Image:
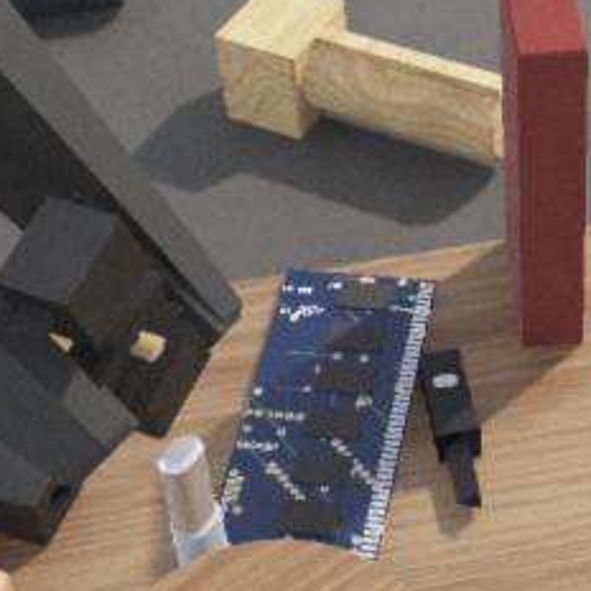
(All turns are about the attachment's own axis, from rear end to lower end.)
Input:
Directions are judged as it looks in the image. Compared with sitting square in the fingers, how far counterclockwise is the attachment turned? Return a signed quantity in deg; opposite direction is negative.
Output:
-0.9

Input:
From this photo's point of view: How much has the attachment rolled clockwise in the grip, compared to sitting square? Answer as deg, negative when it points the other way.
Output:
+0.9

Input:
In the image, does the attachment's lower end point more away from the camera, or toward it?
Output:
away

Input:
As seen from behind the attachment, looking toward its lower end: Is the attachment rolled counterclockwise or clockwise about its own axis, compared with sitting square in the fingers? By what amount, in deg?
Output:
0.9 degrees clockwise
